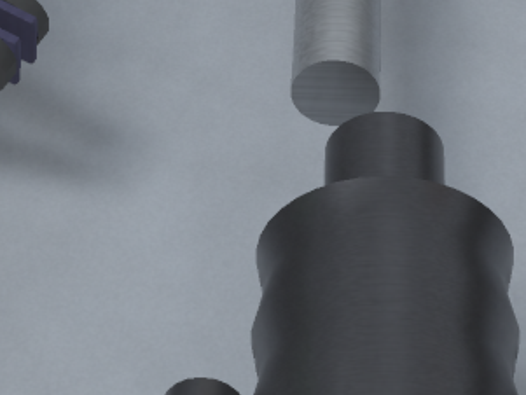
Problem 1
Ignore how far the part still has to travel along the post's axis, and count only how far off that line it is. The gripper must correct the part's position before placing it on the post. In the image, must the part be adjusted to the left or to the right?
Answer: To the left
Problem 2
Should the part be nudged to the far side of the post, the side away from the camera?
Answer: No
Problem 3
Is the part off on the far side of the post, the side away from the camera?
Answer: Yes
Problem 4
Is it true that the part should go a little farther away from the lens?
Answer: No
